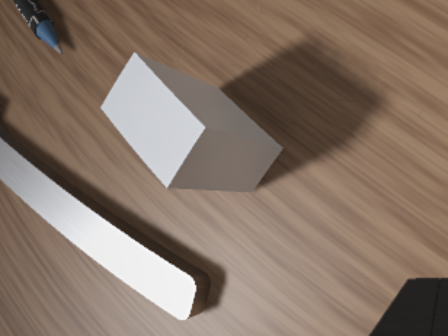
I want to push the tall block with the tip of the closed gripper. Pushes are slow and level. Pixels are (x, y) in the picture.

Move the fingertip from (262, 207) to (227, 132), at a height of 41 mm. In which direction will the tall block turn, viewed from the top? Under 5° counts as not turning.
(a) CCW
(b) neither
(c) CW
a

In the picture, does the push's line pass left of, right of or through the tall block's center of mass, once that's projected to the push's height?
Right of it

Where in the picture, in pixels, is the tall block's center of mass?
(196, 128)

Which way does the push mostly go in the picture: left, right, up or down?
up
